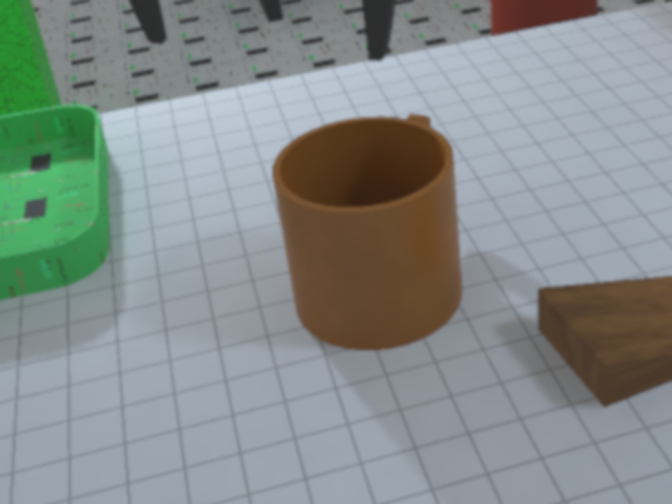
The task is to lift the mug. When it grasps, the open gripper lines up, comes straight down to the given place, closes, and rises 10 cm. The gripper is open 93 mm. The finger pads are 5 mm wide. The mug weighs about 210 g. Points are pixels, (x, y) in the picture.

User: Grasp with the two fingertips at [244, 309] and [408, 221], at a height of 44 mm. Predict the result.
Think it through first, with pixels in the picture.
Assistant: Way in: clear.
The fingers overlap it by 35 mm from their tips.
Width at the pads: 5 mm
Once gripped, the pads press on it head-on.
Weight: about 210 g
Center of mass: [377, 235], 46 mm horizontally from the middle of where it's gripped
The pads can hold that.
Answer: It's held firmly, and lifts cleanly.
